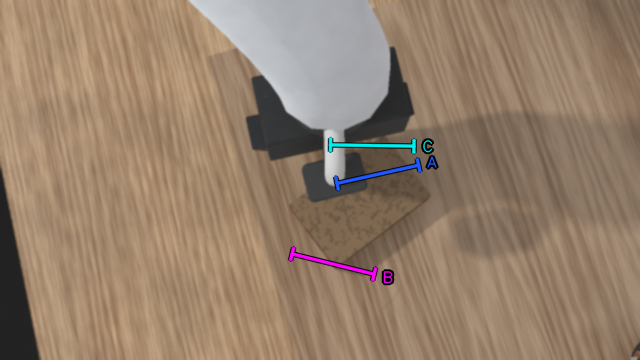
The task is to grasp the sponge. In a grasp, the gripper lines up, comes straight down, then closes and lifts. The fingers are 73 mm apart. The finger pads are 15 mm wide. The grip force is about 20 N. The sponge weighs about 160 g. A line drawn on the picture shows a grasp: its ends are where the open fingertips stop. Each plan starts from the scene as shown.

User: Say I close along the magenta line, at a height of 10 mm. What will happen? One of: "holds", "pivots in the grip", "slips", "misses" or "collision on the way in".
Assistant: slips

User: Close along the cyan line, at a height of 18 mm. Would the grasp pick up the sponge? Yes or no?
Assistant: No
